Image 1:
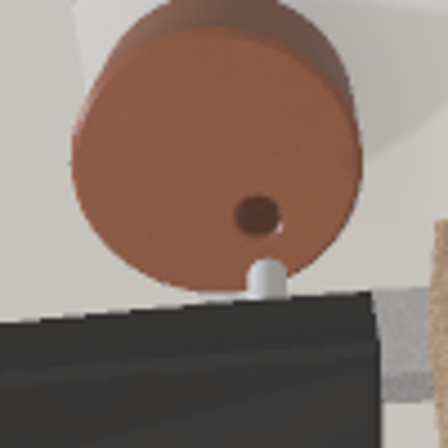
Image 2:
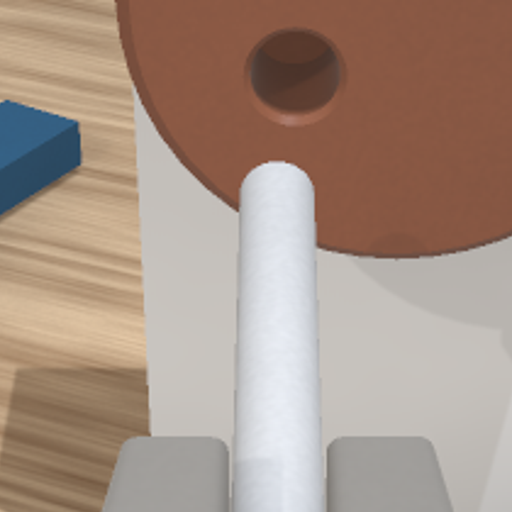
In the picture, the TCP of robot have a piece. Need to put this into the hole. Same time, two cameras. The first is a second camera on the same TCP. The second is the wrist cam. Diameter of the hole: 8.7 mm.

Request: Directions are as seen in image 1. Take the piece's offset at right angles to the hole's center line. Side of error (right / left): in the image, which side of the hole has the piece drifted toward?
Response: Right
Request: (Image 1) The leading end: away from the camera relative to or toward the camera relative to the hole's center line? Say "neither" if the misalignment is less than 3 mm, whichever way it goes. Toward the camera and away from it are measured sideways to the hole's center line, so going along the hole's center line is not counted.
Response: neither
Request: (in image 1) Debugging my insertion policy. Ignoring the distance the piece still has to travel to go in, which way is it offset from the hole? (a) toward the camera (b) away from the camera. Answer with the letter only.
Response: b
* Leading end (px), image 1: [268, 275]
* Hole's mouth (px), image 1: [258, 217]
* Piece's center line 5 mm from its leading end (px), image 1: [268, 289]
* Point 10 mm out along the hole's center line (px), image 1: [257, 241]
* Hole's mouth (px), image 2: [295, 77]
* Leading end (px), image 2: [277, 195]
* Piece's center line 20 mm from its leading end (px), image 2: [277, 315]
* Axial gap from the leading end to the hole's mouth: 20.3 mm
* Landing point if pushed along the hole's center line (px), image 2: [277, 96]
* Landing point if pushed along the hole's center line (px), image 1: [269, 225]
